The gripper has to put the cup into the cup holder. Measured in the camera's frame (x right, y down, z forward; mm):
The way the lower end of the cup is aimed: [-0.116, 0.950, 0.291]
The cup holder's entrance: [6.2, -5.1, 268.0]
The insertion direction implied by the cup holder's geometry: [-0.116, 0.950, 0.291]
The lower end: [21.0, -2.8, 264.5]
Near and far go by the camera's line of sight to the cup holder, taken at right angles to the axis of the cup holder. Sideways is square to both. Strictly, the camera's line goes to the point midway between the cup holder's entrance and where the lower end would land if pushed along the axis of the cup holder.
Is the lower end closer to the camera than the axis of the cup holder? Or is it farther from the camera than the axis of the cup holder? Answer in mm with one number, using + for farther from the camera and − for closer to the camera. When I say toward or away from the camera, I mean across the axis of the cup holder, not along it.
-2.7
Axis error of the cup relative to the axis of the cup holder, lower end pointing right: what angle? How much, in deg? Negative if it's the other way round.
0
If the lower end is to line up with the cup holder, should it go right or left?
Left
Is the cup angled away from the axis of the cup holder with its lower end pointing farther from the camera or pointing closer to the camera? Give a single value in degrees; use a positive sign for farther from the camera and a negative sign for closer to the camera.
0
